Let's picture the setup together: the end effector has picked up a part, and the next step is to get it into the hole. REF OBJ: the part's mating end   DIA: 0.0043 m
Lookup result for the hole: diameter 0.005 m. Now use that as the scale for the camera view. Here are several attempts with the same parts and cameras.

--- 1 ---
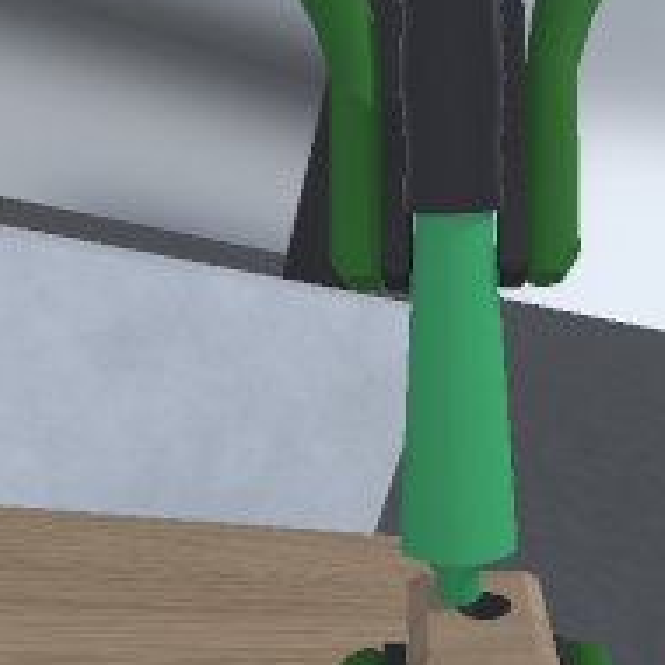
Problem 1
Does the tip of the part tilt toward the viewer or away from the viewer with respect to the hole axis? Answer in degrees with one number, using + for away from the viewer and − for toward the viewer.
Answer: -6
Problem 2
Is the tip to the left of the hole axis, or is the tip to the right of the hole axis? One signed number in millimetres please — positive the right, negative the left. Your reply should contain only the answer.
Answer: -2.4

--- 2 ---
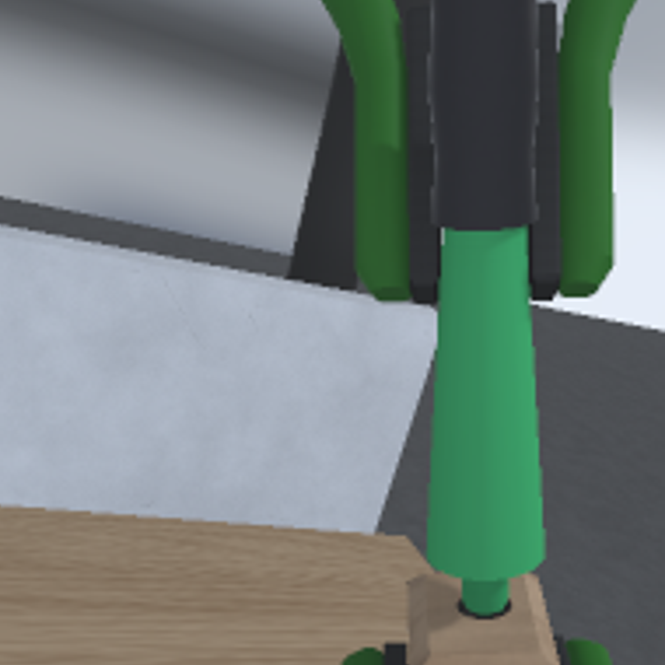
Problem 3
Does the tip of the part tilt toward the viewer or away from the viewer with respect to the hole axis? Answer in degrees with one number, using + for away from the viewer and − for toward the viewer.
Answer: 0
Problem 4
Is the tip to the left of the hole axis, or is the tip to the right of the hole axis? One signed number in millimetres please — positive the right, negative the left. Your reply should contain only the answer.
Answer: 0.1

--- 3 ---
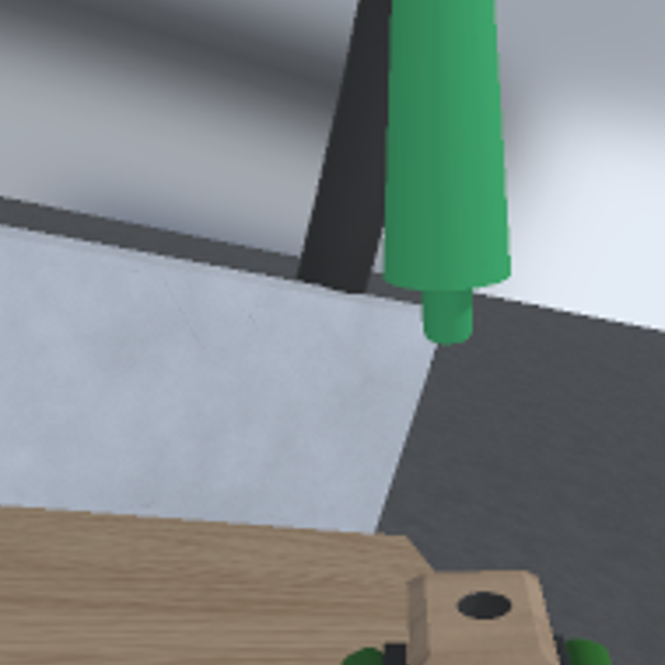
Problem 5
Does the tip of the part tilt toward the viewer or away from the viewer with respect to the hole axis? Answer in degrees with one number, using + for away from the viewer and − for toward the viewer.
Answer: 0
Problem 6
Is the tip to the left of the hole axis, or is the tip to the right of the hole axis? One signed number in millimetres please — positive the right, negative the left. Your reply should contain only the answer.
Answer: -3.1

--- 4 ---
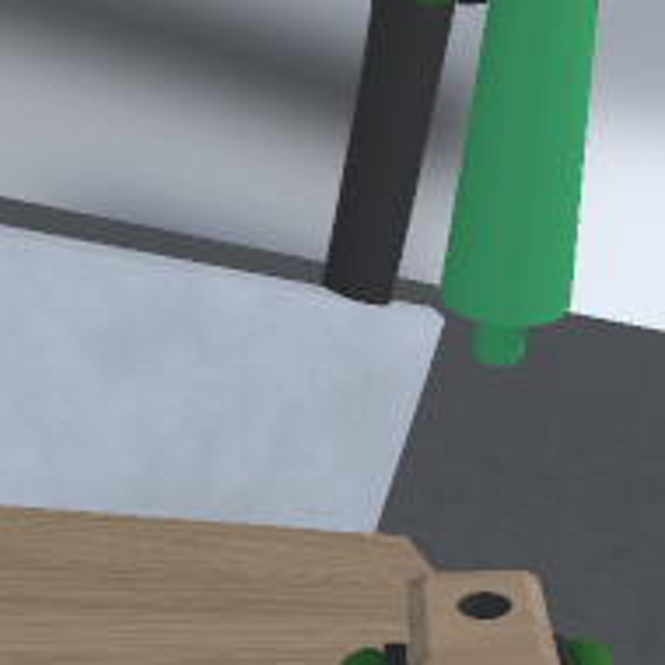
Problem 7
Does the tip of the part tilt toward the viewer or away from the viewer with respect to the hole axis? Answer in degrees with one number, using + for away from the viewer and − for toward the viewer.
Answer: 10
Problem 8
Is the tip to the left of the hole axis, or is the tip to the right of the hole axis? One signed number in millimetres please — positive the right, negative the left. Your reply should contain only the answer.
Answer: 1.1
